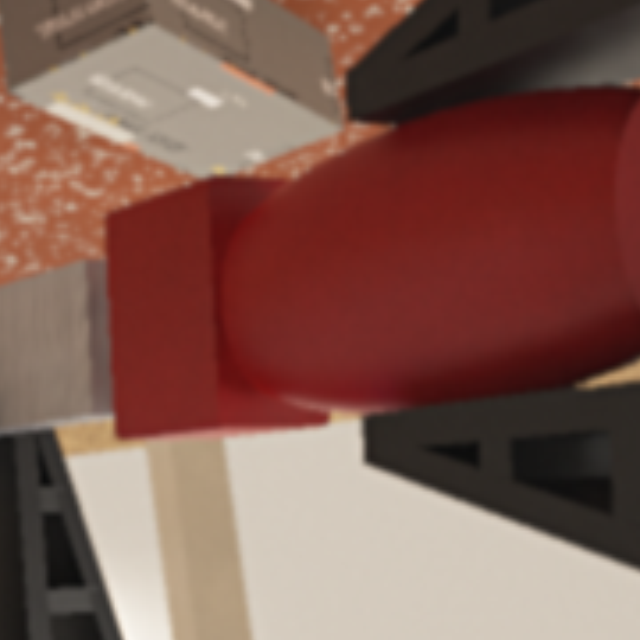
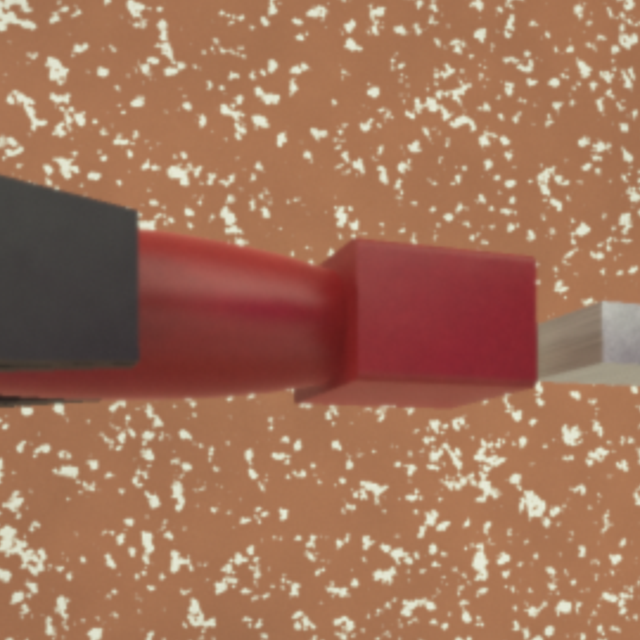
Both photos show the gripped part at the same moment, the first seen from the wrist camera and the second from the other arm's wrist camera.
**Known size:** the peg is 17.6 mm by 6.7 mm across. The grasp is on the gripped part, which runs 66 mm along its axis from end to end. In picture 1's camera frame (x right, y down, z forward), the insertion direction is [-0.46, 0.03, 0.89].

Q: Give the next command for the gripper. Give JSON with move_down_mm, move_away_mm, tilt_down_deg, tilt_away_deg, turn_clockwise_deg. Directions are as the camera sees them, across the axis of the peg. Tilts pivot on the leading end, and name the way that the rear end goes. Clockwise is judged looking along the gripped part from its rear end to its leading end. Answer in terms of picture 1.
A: {"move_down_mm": 0.0, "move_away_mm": 0.0, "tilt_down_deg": 0, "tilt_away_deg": 0, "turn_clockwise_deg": 0}
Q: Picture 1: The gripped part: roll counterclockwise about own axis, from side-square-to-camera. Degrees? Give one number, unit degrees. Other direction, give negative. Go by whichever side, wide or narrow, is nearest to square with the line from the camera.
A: -11
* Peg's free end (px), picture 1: (114, 337)
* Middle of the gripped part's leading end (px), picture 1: (161, 327)
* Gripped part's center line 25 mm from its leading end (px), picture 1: (309, 293)
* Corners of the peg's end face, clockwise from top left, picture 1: (85, 259), (135, 260), (142, 414), (92, 415)
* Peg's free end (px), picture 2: (564, 343)
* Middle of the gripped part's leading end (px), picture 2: (489, 338)
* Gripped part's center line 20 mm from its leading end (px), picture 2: (313, 327)
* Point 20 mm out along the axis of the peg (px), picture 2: (400, 333)
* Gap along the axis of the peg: 9.5 mm
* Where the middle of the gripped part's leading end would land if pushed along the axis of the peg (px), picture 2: (564, 343)
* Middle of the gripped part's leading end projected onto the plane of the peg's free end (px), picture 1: (114, 337)
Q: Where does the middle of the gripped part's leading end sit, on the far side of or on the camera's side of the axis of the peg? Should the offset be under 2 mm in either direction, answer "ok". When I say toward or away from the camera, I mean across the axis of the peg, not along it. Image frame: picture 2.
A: ok
